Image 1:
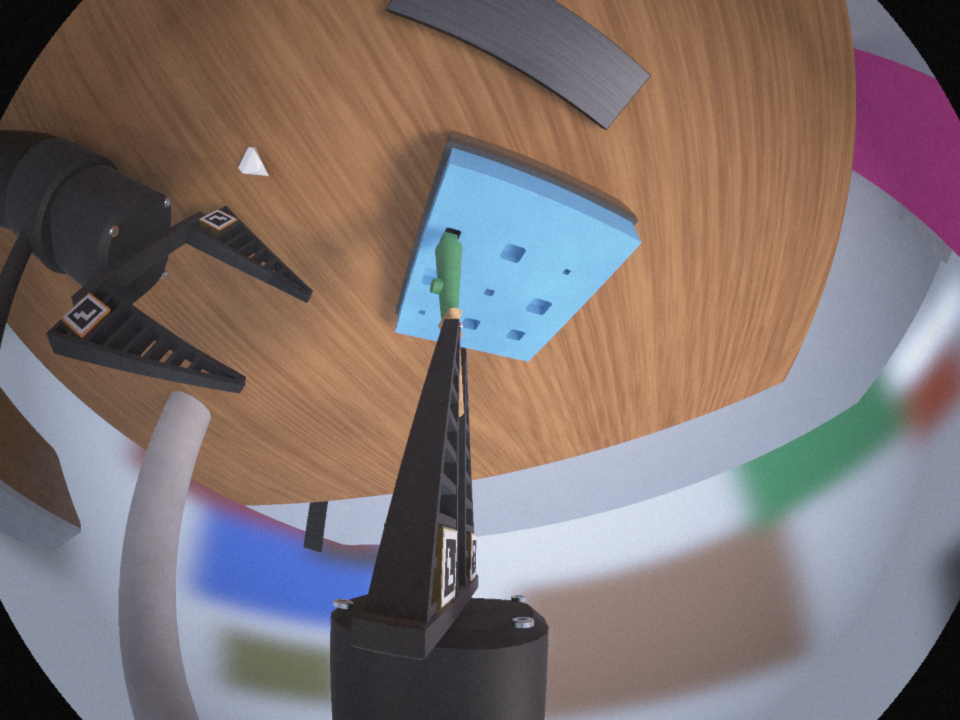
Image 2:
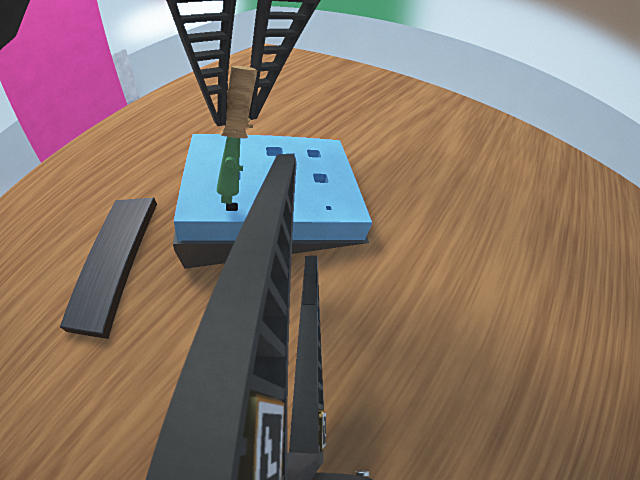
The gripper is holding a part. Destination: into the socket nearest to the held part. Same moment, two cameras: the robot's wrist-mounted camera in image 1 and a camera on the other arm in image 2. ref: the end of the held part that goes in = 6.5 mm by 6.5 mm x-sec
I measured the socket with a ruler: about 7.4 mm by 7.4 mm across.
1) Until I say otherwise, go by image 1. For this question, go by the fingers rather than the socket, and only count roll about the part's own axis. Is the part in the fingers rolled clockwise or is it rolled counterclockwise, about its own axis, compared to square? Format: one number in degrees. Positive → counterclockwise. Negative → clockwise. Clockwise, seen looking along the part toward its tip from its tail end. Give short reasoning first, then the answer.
Across its tip, its midline runs from (441, 236) to (455, 239)
Square in the fingers, that would run from (441, 239) to (455, 237)
So it's rolled about 29° clockwise
=> -29
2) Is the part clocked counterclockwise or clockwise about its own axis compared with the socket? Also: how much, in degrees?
clockwise, 4°
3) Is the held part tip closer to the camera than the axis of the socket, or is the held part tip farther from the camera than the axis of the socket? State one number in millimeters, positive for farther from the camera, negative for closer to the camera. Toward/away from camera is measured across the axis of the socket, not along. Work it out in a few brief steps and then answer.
Image 1: tip at (448, 238), socket at (451, 234)
Image 2: tip at (226, 200), socket at (231, 206)
Let g be the gap along the axis, d the offset away from image 1's camera, and s the offset to the right in image 1
s ≈ -1.3 mm
In image 1 it looks 1.6 mm out along the axis: 0.61 g + 0.79 d + 0.01 s = 1.6
In image 2 it looks -3.1 mm across the axis (right is positive): 0.98 d - 0.18 s = -3.1
Solving: g = 7.1 mm, d = -3.4 mm
=> -3.4
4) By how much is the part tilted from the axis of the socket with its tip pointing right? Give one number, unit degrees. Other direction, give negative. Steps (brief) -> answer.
Tip at (448, 238)
30 mm back along its center line: (449, 293)
If it were straight, that would be at (441, 287)
The difference has a component of 8.0 px right
At about 2.65 px/mm, that's 8.0 / 2.65 = 3.0 mm
Its tail end leans asin(3.0 / 30) = 6° that way, so its tip points left
=> -6
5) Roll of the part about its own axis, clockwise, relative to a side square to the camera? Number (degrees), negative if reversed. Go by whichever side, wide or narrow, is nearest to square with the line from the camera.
+21
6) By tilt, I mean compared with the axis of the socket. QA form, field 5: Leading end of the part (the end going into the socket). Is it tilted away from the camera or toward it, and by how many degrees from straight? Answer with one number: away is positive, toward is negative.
-6°
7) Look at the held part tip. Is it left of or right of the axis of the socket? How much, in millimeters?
left, 1.3 mm
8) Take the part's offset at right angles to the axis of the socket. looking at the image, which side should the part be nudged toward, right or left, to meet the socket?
right
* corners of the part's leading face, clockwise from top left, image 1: (444, 231), (458, 234), (452, 244), (439, 241)
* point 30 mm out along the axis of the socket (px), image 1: (445, 281)
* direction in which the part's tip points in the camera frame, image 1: [-0.06, -0.91, 0.41]
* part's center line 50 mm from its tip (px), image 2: (236, 120)
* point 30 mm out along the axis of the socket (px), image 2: (232, 166)
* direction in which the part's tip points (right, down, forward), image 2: [-0.26, 0.73, 0.63]
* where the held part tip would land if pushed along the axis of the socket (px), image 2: (226, 208)
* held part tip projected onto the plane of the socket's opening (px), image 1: (449, 228)
